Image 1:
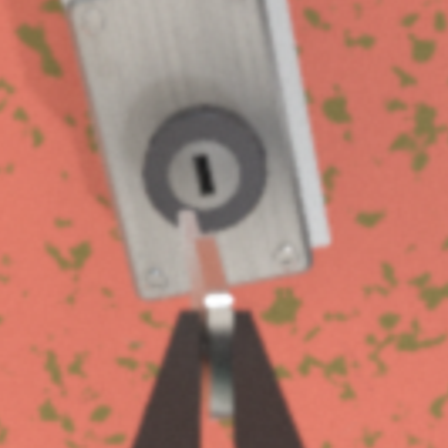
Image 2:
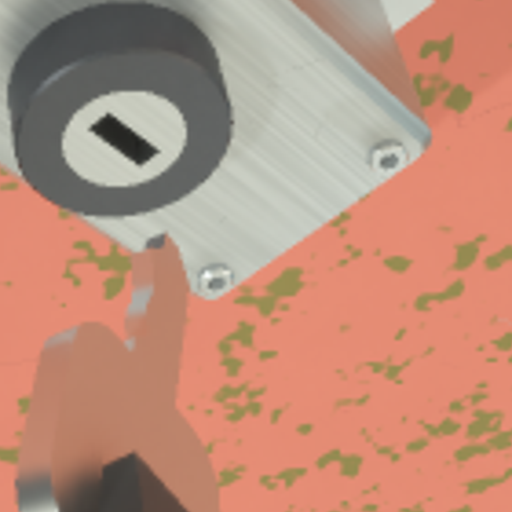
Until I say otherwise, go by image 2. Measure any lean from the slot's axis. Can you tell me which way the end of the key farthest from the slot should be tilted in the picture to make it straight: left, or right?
Right
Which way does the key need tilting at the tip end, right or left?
Left
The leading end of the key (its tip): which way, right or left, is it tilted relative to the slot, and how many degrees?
Right, 13°
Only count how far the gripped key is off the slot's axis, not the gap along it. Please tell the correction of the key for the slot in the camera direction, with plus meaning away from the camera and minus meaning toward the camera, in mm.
+4 mm
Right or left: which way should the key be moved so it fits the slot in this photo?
left
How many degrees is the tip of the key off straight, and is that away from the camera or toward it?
8°, away from the camera
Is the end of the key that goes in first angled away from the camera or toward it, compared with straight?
away
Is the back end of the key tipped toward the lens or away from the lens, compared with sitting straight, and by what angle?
Toward the lens, 8°
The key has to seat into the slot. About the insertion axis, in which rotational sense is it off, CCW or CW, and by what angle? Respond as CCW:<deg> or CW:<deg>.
CW:11
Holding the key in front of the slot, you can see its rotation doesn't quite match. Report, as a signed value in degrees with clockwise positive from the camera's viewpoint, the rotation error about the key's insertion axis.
+11 degrees
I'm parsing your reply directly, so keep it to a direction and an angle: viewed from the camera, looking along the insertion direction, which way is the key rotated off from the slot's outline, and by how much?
clockwise 11°
